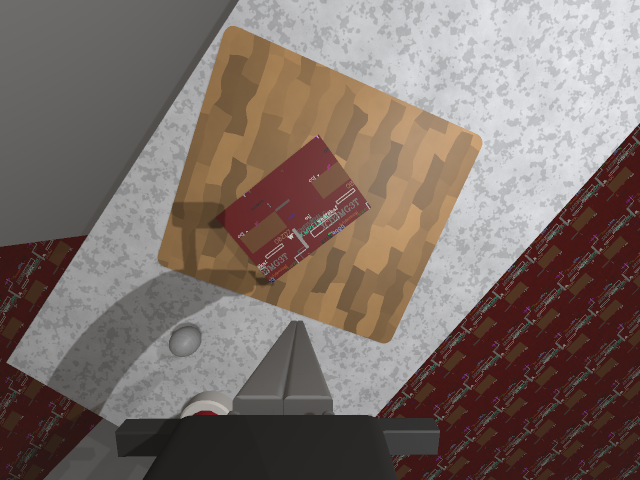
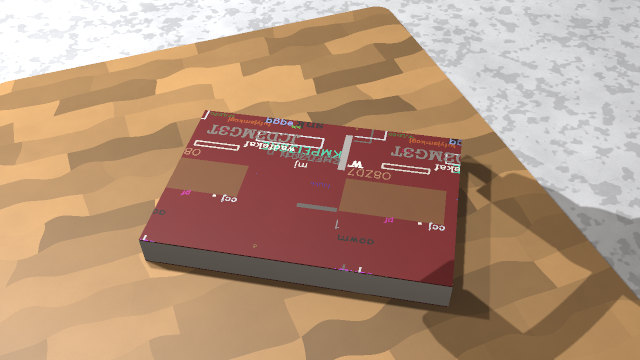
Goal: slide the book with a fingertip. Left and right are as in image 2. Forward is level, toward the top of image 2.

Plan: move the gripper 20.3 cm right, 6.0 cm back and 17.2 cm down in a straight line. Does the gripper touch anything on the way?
Yes
